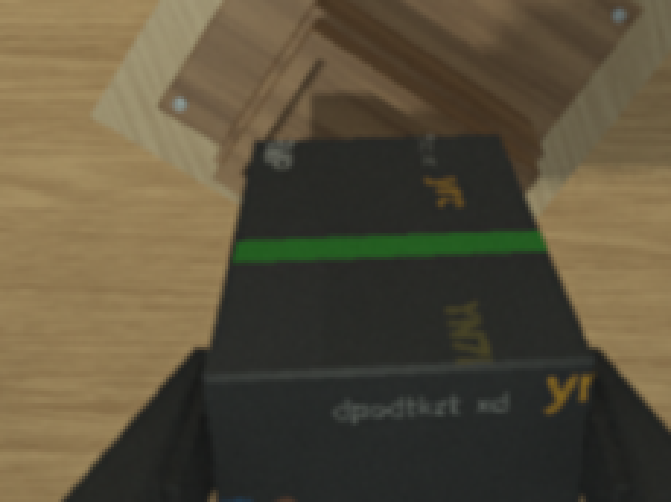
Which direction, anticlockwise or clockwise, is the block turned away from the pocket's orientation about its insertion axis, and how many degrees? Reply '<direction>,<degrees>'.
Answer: anticlockwise,34

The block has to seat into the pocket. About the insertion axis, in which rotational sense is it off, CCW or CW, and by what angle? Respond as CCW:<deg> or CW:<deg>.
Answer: CCW:34

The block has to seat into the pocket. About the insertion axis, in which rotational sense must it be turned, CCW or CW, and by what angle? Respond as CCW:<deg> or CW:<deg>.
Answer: CW:34

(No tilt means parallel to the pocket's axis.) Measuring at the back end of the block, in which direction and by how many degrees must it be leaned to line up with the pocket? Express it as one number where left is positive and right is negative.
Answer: +5°

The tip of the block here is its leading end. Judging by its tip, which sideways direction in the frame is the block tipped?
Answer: Left

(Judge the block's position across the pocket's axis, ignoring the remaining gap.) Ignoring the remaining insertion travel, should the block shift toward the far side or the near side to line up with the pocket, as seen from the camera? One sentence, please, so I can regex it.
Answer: It should shift toward the near side.

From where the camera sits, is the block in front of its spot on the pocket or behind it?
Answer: behind

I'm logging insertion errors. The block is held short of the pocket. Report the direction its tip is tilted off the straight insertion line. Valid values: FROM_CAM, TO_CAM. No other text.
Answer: TO_CAM

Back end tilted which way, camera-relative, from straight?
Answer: Away from the camera.
